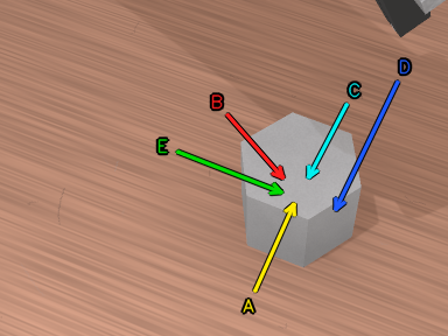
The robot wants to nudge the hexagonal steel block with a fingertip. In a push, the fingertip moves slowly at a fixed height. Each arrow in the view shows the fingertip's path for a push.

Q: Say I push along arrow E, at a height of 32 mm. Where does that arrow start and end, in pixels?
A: From [177, 151] to [281, 192]

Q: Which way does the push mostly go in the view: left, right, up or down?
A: right

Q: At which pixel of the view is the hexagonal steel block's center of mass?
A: [298, 190]

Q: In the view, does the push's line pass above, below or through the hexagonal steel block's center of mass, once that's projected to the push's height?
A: Below it

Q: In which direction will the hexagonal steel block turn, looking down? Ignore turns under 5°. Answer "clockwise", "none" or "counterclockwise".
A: counterclockwise
